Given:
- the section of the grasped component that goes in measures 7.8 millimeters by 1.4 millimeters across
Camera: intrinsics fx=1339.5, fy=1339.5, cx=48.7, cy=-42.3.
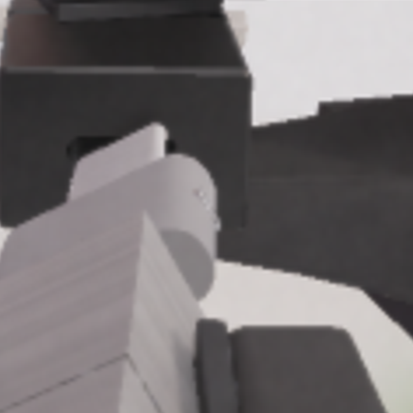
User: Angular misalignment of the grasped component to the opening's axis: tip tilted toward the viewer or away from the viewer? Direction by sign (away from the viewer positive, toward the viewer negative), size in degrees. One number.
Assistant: 1
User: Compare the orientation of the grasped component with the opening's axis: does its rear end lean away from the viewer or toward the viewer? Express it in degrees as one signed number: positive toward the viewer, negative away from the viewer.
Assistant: 1
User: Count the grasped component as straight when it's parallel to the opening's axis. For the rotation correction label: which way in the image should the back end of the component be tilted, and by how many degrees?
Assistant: Right, 6°
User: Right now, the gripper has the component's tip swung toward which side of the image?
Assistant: Right
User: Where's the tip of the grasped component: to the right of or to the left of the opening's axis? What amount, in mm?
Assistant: 0.1 mm left
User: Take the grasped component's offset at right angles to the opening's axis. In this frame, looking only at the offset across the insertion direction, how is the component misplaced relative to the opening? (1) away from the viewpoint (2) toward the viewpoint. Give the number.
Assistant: 2
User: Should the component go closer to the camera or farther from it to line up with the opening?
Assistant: Farther
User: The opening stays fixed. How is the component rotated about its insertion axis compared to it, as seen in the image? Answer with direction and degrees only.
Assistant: counterclockwise 30 degrees
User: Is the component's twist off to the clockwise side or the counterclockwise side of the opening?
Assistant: counterclockwise
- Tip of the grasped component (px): x=120, y=149
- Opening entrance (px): x=122, y=152
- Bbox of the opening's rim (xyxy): [67, 136, 178, 167]
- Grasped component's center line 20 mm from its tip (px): x=100, y=261
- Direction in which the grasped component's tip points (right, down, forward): [0.12, -0.22, 0.97]
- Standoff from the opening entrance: 0.9 mm
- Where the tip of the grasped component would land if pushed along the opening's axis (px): x=120, y=144
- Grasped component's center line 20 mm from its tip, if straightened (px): x=131, y=265
